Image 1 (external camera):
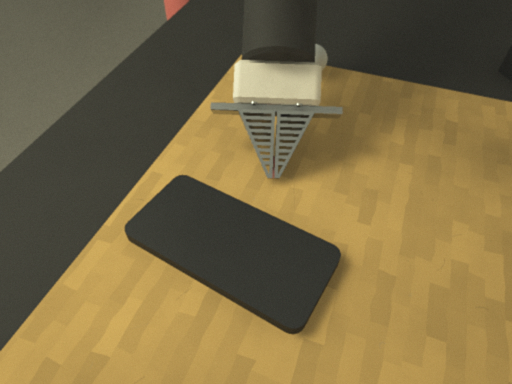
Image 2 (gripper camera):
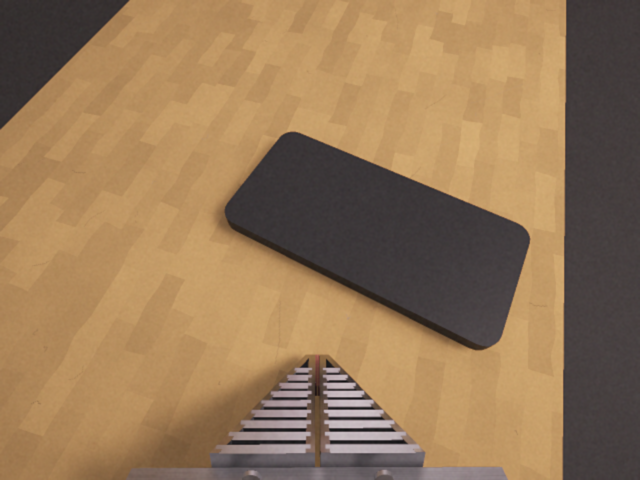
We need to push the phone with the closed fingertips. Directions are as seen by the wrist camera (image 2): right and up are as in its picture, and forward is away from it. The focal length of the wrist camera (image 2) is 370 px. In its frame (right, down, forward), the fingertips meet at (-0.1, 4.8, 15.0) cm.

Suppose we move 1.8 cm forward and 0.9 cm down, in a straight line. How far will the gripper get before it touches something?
About 0.3 cm
